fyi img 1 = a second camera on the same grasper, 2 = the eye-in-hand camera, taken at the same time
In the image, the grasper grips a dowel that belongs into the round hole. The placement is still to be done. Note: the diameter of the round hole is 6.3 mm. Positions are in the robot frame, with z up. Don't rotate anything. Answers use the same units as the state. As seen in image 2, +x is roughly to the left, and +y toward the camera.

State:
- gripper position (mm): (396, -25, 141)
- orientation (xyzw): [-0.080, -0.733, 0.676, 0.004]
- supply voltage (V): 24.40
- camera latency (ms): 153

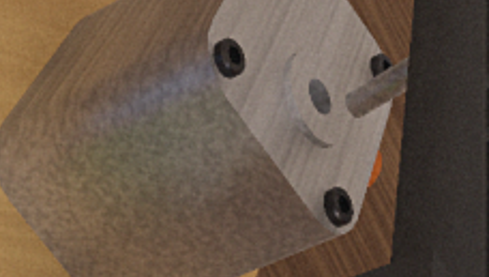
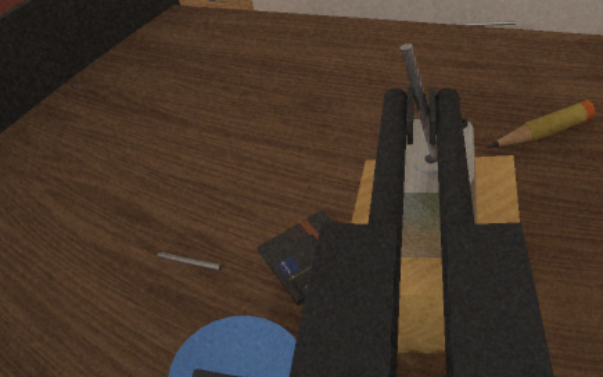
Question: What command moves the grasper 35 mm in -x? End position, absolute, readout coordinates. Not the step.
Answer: (361, -25, 141)
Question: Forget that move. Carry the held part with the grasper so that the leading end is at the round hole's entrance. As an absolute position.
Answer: (397, -29, 134)
